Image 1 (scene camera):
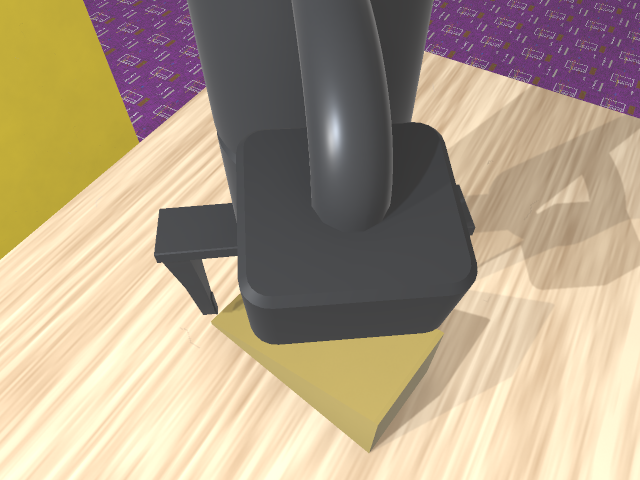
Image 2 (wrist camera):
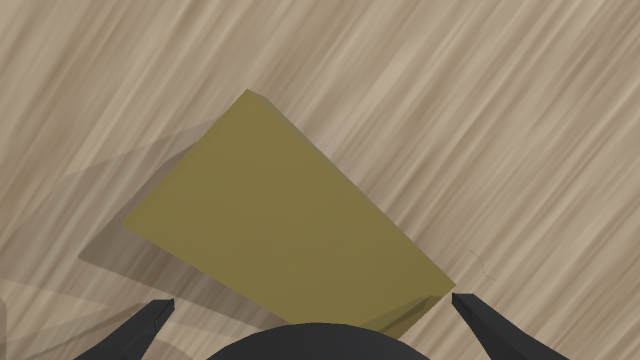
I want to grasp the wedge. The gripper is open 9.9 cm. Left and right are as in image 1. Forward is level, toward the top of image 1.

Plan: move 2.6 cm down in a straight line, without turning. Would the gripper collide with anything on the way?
Yes
